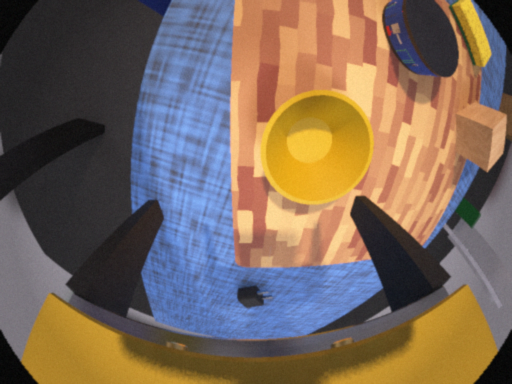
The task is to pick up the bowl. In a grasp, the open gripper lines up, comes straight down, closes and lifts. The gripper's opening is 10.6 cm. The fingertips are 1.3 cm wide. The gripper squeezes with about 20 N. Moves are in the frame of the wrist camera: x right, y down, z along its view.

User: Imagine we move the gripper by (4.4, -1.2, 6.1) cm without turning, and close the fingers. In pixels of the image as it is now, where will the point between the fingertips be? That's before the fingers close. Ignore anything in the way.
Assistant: (307, 187)

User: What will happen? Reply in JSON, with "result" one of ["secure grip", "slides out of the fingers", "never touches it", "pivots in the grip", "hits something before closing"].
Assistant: {"result": "slides out of the fingers"}
